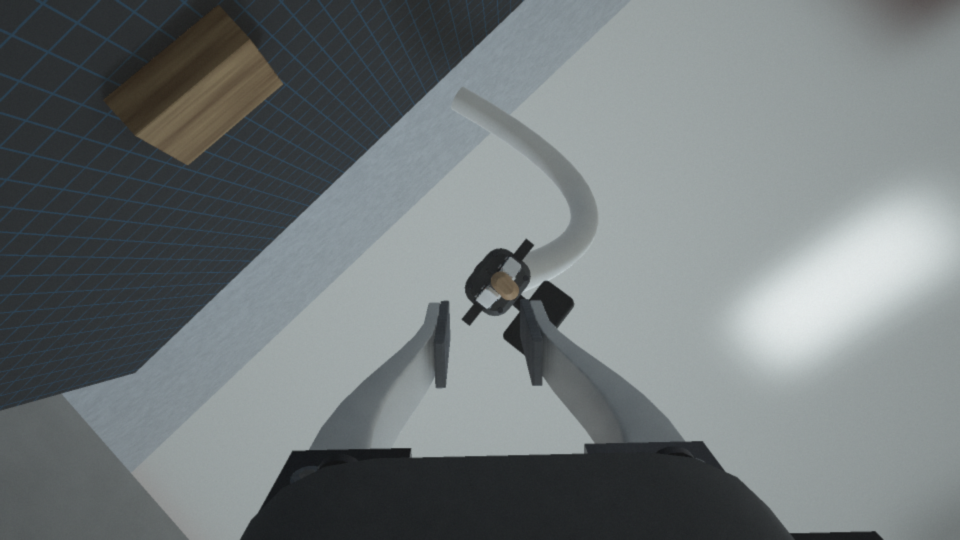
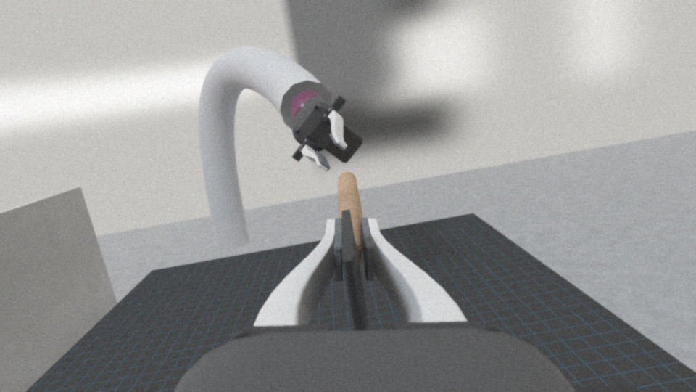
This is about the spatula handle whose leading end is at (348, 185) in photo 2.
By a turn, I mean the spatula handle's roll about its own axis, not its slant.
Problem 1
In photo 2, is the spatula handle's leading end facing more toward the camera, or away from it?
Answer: Away
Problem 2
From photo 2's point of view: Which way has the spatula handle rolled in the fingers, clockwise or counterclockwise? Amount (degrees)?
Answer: Counterclockwise, 8°
